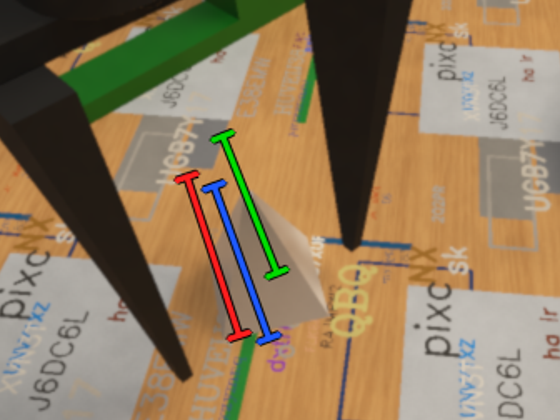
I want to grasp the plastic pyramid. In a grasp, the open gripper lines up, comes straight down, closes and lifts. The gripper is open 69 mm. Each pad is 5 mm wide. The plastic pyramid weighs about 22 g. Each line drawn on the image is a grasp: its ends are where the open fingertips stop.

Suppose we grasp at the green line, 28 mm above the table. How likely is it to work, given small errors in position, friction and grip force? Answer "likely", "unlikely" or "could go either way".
likely
